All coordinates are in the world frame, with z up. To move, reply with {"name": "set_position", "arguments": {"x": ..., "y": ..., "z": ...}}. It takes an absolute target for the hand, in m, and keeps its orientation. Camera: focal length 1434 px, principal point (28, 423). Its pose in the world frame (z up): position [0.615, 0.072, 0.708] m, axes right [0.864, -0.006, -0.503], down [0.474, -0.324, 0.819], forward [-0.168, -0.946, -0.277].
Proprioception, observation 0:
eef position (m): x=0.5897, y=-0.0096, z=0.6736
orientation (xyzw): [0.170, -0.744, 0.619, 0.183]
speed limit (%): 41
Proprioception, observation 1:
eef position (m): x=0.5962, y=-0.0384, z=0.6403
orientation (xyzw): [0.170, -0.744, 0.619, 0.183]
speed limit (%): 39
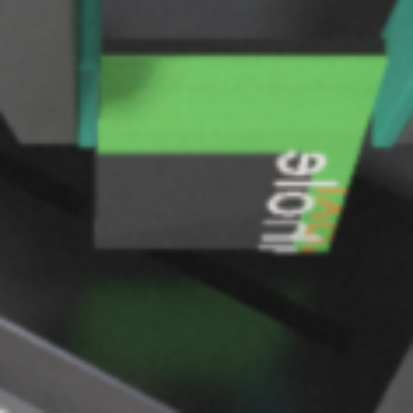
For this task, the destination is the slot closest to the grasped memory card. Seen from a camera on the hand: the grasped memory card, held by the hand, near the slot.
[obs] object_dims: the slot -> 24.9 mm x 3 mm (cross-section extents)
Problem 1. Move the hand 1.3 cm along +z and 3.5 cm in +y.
{"name": "set_position", "arguments": {"x": 0.5962, "y": -0.0034, "z": 0.6533}}

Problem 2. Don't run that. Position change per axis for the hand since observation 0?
x=0.0065, y=-0.0288, z=-0.0333
